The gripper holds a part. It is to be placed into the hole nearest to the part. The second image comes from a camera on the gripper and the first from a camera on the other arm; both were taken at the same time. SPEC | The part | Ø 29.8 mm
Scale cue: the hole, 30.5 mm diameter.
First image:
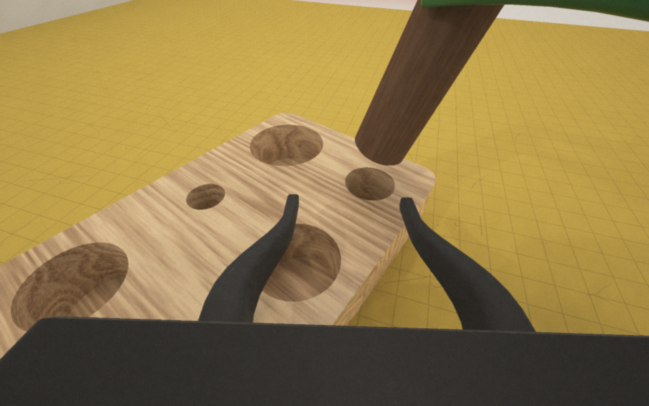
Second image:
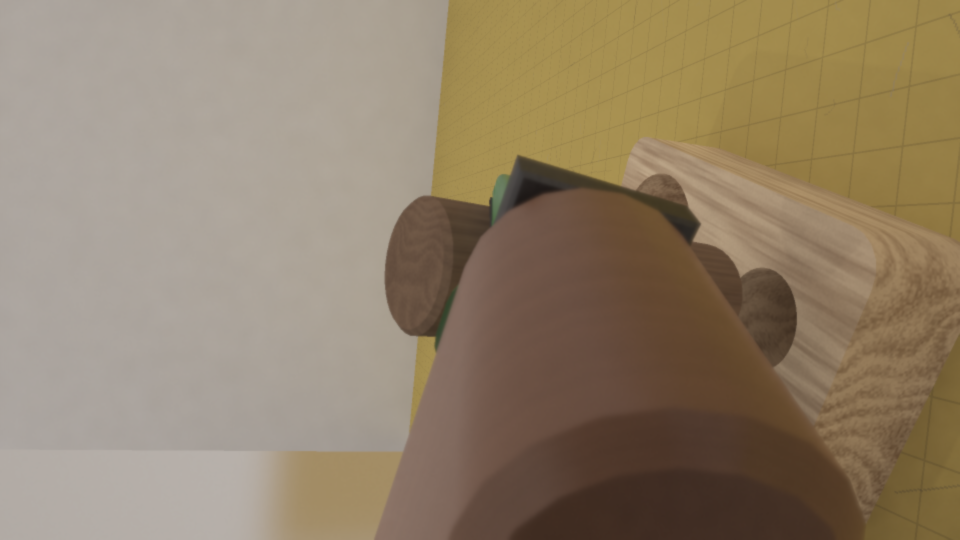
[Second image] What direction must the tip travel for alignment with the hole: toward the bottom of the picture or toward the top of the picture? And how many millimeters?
Down, 5.2 mm
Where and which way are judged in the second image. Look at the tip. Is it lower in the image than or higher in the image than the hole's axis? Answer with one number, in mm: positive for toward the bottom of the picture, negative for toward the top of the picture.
-5.2
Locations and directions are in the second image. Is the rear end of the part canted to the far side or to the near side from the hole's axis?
Near side
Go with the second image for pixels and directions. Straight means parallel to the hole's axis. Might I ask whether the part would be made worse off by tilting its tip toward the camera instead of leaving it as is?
No
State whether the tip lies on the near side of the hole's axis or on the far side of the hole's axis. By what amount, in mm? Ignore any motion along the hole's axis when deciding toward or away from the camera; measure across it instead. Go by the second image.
Near side, 1.3 mm
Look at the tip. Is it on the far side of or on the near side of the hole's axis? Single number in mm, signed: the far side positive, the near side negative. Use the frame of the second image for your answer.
-1.3
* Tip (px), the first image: (378, 148)
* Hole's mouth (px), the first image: (369, 182)
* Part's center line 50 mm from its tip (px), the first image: (426, 61)
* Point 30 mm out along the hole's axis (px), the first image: (377, 140)
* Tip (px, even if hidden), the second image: (699, 296)
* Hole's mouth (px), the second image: (758, 319)
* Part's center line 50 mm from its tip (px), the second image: (563, 281)
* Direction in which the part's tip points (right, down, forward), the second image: [0.84, 0.09, 0.53]
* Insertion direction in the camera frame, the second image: [0.96, 0.08, 0.28]
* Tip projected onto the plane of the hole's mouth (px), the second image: (762, 301)
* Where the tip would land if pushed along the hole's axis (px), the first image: (373, 177)
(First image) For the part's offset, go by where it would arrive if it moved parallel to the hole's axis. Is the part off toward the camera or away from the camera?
away from the camera
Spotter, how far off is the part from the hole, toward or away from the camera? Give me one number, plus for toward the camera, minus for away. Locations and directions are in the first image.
-5.2 mm
